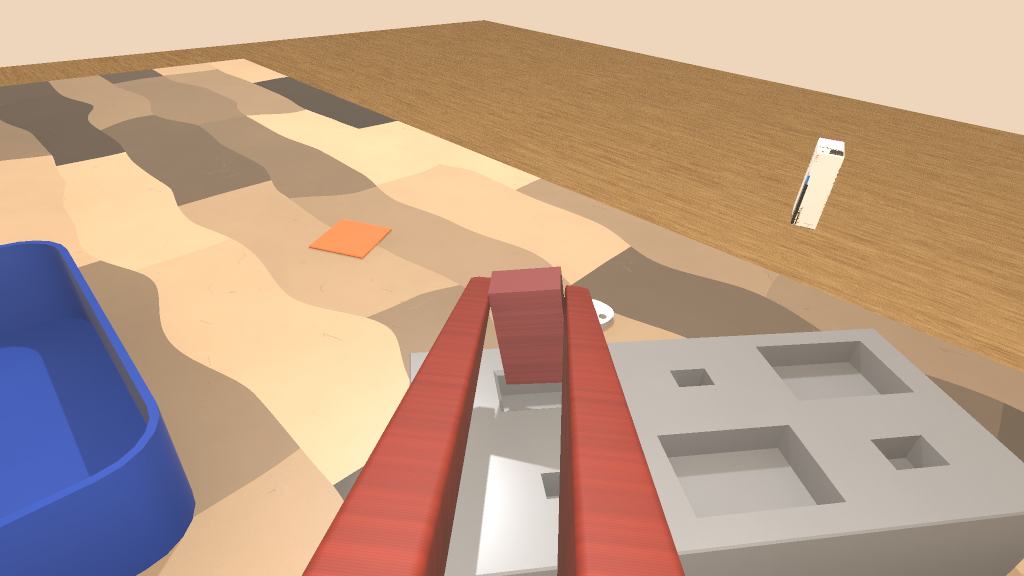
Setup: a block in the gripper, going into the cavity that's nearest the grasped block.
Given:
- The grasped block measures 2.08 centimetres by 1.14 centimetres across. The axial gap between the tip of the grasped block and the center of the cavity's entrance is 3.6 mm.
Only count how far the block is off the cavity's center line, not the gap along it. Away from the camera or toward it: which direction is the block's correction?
Toward the camera.

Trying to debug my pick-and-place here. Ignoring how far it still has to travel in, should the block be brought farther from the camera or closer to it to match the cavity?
Closer

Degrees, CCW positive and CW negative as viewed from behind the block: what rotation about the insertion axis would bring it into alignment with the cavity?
14°

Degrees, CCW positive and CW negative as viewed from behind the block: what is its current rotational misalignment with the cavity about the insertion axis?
-14°

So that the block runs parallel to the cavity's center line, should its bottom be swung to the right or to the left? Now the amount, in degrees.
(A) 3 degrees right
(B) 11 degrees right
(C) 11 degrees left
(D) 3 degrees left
C

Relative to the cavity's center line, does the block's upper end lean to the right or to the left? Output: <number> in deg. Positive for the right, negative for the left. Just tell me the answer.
-11

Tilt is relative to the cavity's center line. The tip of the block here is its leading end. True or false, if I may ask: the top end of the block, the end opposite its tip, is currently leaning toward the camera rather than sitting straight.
True

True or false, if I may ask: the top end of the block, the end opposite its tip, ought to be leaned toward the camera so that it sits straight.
False

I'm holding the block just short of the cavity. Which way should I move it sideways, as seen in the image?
Right.

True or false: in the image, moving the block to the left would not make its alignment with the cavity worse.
False

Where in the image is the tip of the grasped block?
(538, 371)

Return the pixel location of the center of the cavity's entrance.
(539, 387)

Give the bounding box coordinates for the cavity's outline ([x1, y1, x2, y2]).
[497, 368, 584, 408]

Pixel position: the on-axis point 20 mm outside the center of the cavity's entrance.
(545, 340)

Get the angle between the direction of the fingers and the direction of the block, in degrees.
87 degrees

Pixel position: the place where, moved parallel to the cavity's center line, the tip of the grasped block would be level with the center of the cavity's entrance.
(537, 379)

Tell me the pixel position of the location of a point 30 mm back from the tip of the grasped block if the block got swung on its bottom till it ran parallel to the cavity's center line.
(547, 296)
